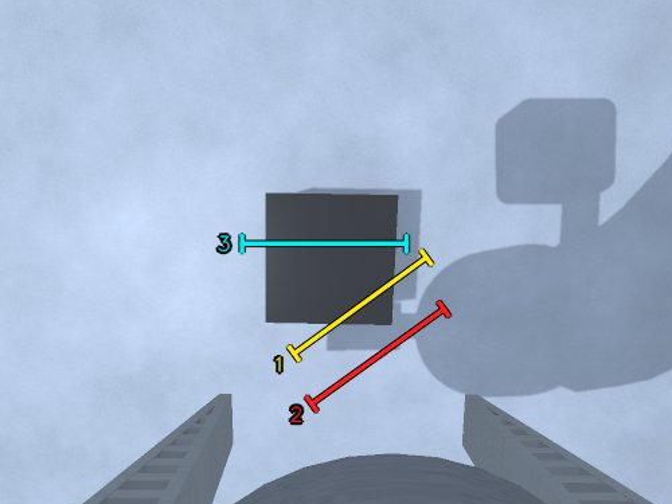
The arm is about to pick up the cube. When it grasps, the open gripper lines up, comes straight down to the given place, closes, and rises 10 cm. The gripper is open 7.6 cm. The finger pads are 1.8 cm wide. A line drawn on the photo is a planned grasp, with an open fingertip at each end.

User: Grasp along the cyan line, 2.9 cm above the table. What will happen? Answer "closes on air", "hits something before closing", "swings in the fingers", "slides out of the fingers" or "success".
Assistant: success
